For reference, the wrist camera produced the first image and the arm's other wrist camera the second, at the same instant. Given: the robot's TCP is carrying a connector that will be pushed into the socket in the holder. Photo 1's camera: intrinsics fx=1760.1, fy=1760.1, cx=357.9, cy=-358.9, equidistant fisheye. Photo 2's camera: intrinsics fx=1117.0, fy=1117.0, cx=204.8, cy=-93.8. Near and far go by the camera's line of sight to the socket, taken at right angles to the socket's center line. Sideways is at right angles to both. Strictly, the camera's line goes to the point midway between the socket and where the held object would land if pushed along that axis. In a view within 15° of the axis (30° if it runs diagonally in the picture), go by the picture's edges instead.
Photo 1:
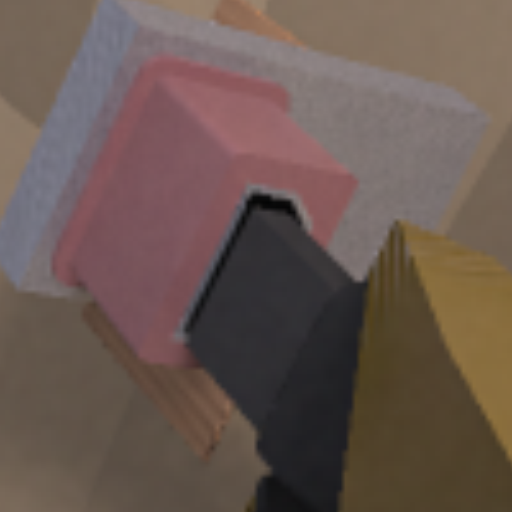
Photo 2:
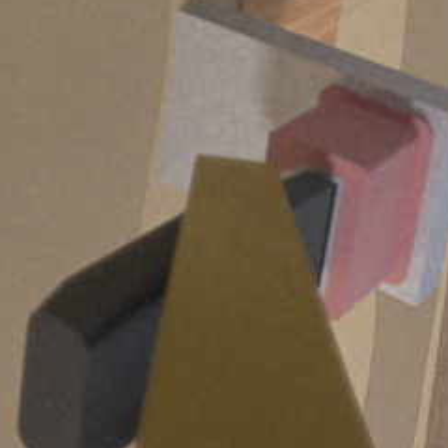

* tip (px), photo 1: (248,281)
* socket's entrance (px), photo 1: (248,269)
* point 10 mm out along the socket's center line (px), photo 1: (293,317)
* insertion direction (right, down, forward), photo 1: [-0.52, -0.24, 0.82]
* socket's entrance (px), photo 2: (304,225)
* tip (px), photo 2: (303,223)
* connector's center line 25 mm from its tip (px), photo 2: (208,287)
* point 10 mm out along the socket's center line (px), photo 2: (269,249)
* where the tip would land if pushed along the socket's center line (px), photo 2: (306,221)
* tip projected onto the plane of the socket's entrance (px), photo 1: (243,275)
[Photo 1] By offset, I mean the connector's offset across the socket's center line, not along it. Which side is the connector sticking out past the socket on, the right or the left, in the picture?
left
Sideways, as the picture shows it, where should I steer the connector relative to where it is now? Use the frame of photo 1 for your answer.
Further right
